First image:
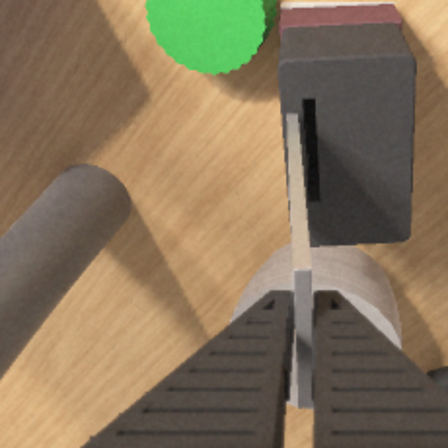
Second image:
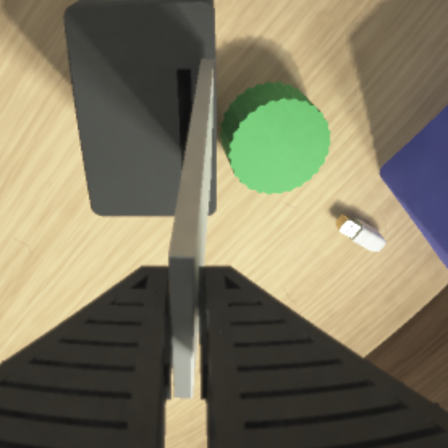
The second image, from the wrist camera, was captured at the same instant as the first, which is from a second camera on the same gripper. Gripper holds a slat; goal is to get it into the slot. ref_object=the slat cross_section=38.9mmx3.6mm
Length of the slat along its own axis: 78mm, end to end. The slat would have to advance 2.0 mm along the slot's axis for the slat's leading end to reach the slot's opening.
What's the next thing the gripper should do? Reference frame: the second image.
Tilt the slat's tail end 3 degrees to the right and 2 degrees toward the viewer, pivoting on its tip. Twist it 2 degrees anticlockwise, as seen from its tail end. Shift the slat 6.0 mm to the left and 4.5 mm away from the viewer. Then slide it straight in.
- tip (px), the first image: (293, 167)
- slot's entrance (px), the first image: (311, 152)
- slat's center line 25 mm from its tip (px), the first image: (296, 207)
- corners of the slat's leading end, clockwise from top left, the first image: (286, 114), (297, 113), (300, 216), (290, 216)
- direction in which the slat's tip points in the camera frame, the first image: [-0.09, -0.41, 0.91]
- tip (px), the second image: (206, 120)
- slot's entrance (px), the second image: (186, 130)
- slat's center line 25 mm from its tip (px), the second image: (201, 166)
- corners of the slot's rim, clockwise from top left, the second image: (176, 69), (190, 68), (194, 184), (182, 185)
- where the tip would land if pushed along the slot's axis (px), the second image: (206, 117)
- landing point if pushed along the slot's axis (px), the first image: (293, 164)
